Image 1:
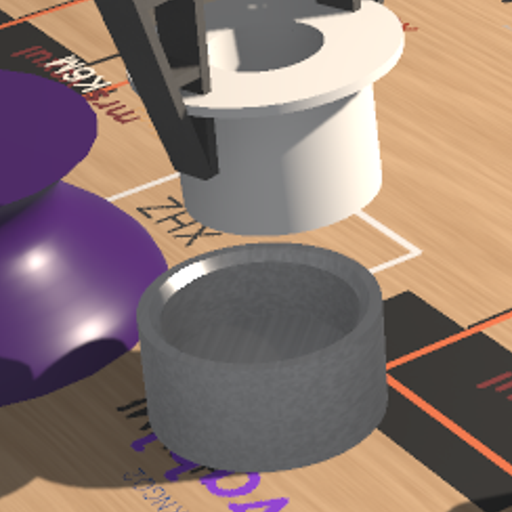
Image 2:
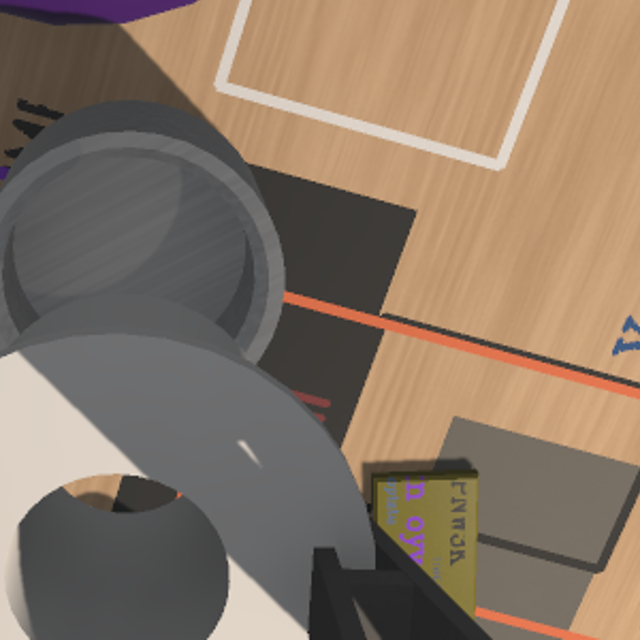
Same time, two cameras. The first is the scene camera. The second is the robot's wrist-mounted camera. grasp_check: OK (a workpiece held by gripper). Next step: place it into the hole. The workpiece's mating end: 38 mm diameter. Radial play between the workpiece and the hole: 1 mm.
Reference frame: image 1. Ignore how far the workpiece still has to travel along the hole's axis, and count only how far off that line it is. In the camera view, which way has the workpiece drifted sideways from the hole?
To the right
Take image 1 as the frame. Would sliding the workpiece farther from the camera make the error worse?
No
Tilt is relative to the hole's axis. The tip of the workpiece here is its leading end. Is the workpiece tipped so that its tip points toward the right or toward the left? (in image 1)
Its tip points toward the right.
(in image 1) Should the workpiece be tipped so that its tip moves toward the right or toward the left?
Its tip should move toward the left.
